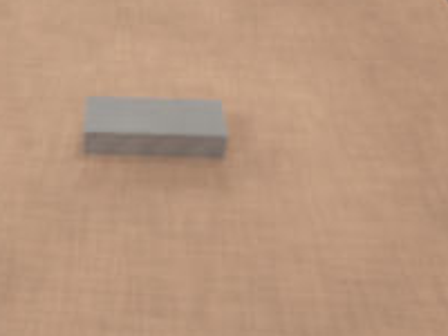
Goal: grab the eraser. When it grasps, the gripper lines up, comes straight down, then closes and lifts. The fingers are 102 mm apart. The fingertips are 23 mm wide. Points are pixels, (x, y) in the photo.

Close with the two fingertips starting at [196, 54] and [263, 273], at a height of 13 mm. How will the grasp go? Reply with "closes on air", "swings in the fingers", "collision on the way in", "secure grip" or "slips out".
closes on air
